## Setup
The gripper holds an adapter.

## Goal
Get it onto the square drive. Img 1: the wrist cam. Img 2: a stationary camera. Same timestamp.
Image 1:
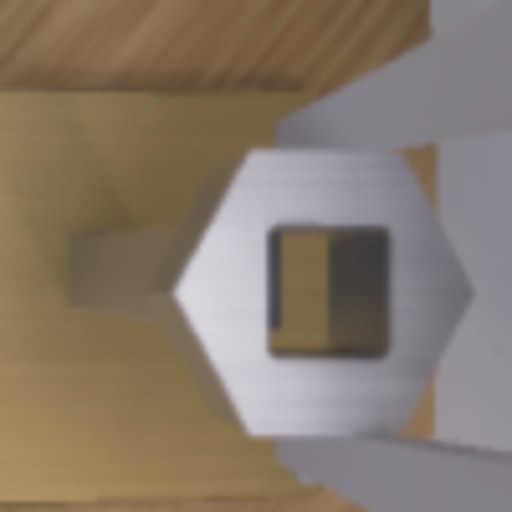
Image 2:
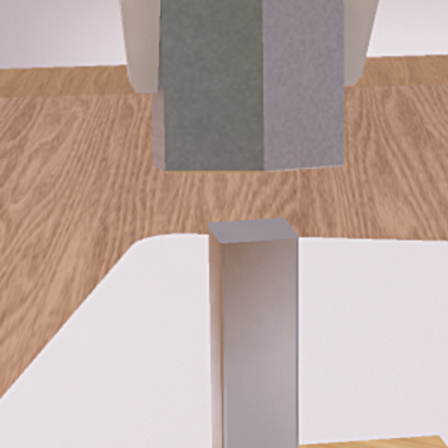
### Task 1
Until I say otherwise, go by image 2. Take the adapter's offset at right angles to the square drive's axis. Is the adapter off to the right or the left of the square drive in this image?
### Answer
The left
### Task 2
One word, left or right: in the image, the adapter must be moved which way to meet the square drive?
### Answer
right
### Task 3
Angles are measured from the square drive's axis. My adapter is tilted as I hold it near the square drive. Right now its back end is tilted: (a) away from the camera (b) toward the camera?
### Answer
a
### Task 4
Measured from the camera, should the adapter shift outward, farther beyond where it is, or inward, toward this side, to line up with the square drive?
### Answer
Outward
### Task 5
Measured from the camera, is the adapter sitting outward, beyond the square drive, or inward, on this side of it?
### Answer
Inward
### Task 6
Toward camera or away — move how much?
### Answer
1.4 mm away from the camera.
